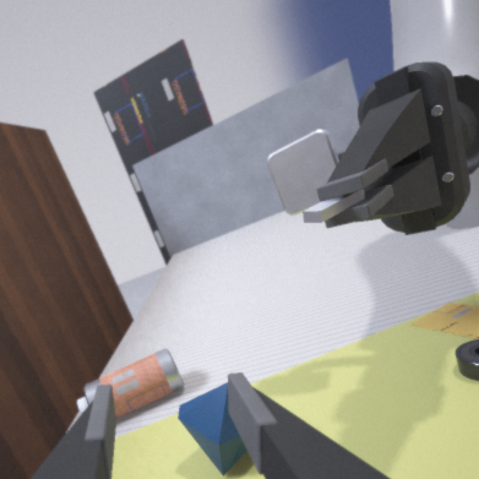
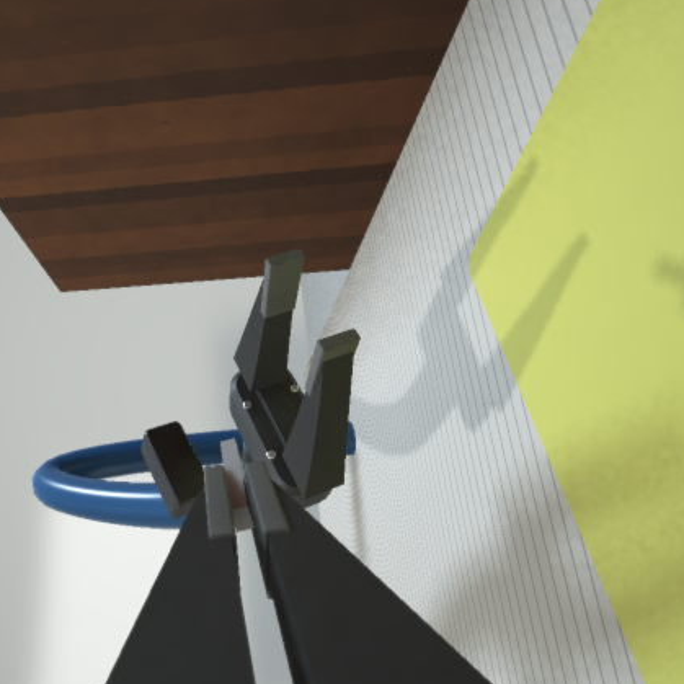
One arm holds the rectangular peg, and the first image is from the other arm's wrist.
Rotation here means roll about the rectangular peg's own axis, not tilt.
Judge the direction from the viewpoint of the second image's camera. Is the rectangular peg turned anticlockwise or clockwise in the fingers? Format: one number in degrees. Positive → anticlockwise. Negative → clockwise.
11
